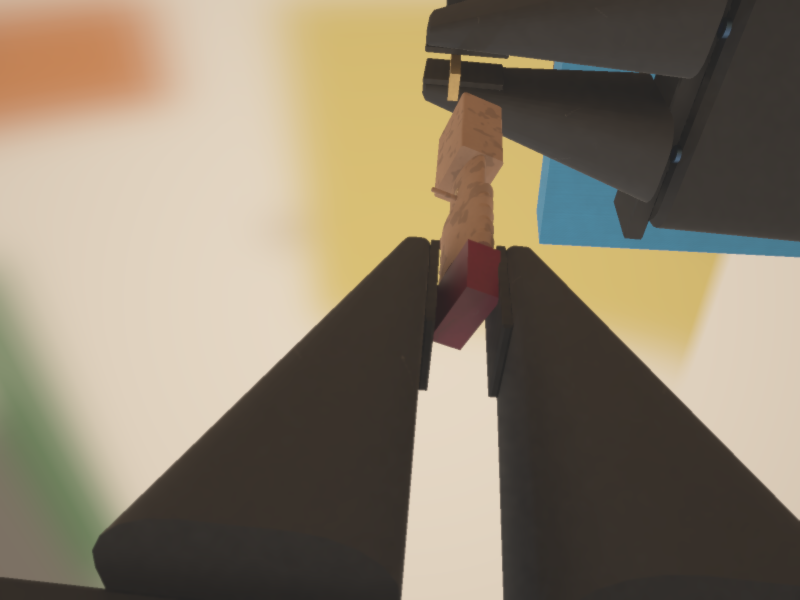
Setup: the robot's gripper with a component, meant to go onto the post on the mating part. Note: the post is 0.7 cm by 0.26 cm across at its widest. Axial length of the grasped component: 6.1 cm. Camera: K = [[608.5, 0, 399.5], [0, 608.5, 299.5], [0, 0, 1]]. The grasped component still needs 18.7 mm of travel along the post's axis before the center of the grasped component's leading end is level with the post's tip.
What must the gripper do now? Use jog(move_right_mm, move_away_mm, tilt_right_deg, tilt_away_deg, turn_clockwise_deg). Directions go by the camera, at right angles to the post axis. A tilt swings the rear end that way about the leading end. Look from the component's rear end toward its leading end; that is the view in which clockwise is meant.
jog(-4.1, -1.0, 0, -6, -19)

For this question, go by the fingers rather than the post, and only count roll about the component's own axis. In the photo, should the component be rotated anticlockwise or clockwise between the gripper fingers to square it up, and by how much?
It should be rotated 19° anticlockwise between the fingers.

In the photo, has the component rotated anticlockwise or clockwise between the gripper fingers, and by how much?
It has rotated 19° clockwise between the fingers.

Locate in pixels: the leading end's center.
[469, 124]

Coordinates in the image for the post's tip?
[453, 87]

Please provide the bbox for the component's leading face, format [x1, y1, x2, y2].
[438, 90, 502, 154]

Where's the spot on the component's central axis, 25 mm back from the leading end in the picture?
[467, 189]

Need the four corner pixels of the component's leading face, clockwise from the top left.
[464, 90], [502, 107], [474, 154], [438, 140]

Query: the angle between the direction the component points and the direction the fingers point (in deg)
10

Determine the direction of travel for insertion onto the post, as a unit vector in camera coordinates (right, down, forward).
[0.09, -0.66, 0.74]

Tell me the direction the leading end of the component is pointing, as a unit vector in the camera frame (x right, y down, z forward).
[0.09, -0.73, 0.67]

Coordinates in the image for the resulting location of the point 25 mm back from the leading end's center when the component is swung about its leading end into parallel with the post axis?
[468, 179]

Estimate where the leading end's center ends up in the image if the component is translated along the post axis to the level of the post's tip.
[469, 91]
